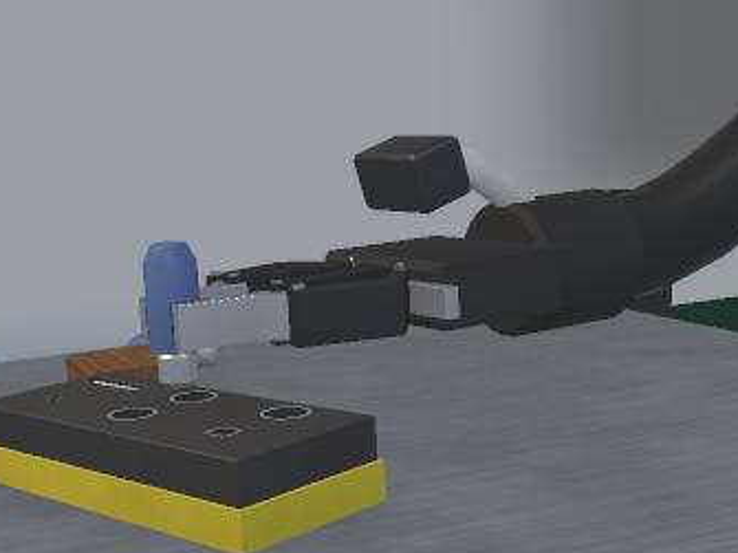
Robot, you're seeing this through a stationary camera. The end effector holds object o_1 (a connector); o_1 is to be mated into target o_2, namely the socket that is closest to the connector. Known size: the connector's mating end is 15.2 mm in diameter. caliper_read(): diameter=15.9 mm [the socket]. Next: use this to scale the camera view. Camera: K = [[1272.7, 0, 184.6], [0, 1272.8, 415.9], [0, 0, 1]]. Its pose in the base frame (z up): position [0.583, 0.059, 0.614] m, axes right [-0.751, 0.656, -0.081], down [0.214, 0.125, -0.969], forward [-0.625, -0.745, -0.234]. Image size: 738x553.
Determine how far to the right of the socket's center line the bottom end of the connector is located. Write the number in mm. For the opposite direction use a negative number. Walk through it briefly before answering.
Leading end at [179, 385], socket at [193, 396]
Gap along the axis ≈ 5.3 mm
Pushed straight in, it lands at [181, 398]
Its miss has a component of 12.5 px left
Scale that way ≈ 2.62 px/mm
Offset = 12.5 / 2.62 = 4.8 mm
So: -4.8
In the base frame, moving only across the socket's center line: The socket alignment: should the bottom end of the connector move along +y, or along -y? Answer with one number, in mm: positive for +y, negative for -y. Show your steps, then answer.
Move right ≈ 4.8 mm, along [-0.76, 0.65, 0.00]
Move to the far side ≈ 1.4 mm, along [-0.65, -0.76, 0.00]
y: 4.8 × 0.65 + 1.4 × -0.76 = 2.1 mm
So: 2.1
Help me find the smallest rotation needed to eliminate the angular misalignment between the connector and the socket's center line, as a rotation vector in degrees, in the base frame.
[0, 0, 0]
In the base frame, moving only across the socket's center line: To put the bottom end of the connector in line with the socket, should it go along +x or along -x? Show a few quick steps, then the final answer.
Move right ≈ 4.8 mm, along [-0.76, 0.65, 0.00]
Move to the far side ≈ 1.4 mm, along [-0.65, -0.76, 0.00]
x: 4.8 × -0.76 + 1.4 × -0.65 = -4.6 mm
So: -x
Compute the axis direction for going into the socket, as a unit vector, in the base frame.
[0.00, 0.00, -1.00]
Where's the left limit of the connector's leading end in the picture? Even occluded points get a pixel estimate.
[166, 386]
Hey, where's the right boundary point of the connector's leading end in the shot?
[193, 384]
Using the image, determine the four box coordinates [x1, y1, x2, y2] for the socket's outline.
[172, 392, 214, 401]
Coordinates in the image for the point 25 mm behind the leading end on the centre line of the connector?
[174, 320]
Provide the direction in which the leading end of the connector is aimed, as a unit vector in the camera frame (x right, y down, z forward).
[0.08, 0.97, 0.23]
